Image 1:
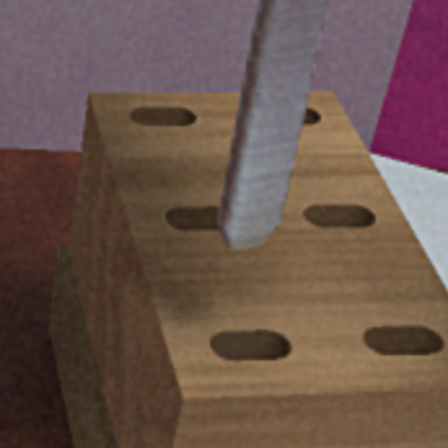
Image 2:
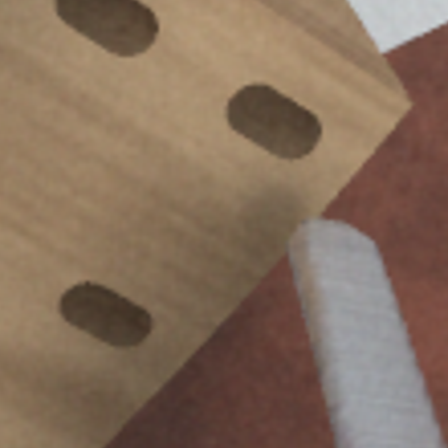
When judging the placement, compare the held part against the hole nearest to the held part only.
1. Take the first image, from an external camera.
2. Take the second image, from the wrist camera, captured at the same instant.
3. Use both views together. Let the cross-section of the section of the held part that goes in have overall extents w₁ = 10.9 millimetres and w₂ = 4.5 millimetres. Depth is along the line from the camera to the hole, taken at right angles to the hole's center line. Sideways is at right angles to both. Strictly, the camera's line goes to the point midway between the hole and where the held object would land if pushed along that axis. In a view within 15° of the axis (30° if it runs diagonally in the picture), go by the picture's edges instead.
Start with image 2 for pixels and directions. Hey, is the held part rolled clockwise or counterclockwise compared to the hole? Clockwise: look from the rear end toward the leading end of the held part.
counterclockwise

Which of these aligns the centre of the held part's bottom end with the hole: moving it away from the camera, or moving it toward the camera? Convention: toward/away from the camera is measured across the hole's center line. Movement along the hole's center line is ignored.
toward

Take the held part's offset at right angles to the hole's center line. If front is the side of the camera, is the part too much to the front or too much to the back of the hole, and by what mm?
Too much to the back, 4.5 mm.
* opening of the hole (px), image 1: (250,345)
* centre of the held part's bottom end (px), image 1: (245,242)
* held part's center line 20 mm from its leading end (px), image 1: (268,126)
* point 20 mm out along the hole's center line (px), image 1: (275,248)
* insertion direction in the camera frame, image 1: [-0.07, 0.75, 0.66]
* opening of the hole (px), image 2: (274,122)
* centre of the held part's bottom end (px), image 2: (326,230)
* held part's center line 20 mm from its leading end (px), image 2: (360,339)
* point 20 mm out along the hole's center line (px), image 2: (307,202)
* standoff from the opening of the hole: 20.0 mm
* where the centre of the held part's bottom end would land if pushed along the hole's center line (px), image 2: (292,148)
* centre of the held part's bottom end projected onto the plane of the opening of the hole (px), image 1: (222,339)

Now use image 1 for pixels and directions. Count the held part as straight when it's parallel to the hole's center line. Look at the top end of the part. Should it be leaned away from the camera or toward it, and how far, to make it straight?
Toward the camera, 3 degrees

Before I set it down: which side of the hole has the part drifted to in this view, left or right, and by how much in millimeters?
Left, 4.6 millimeters

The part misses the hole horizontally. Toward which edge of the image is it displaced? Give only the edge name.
left
